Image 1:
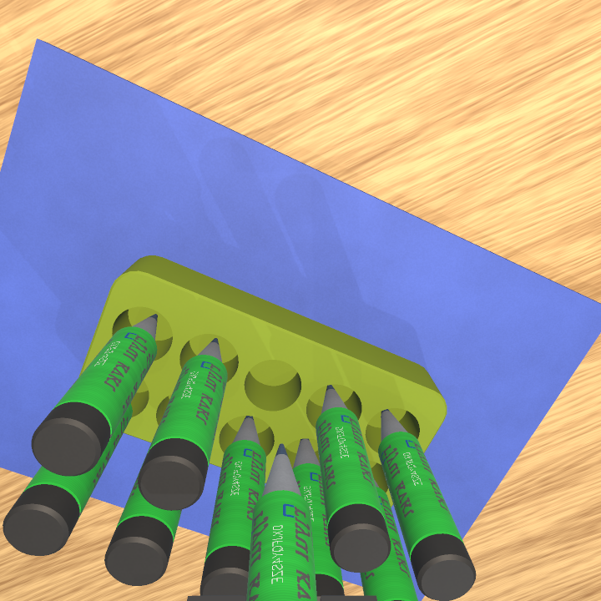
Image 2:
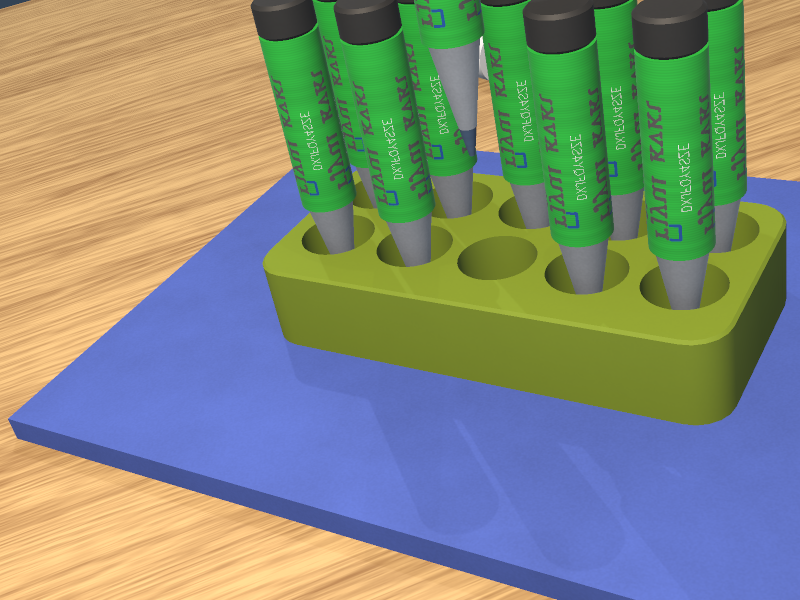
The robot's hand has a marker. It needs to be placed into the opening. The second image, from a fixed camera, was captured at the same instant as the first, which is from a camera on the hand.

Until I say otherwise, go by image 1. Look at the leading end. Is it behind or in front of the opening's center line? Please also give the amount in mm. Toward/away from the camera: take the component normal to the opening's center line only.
behind, 9.0 mm

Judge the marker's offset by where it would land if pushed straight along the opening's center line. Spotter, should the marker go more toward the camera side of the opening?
Yes

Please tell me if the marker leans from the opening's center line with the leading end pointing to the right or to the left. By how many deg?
0 degrees

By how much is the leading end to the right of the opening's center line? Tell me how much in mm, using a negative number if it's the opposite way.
3.6

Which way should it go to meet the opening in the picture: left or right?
Left
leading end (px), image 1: (281, 445)
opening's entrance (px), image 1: (273, 385)
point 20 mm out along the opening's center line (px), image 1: (272, 410)
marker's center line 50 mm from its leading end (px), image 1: (281, 549)
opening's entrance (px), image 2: (497, 257)
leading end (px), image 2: (472, 154)
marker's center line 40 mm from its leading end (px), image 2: (450, 21)
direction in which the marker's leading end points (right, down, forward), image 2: [0.18, 0.82, 0.55]
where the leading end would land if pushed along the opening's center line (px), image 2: (486, 242)
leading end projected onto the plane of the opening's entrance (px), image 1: (281, 405)

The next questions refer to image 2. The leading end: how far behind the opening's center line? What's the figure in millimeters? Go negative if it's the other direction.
9.5
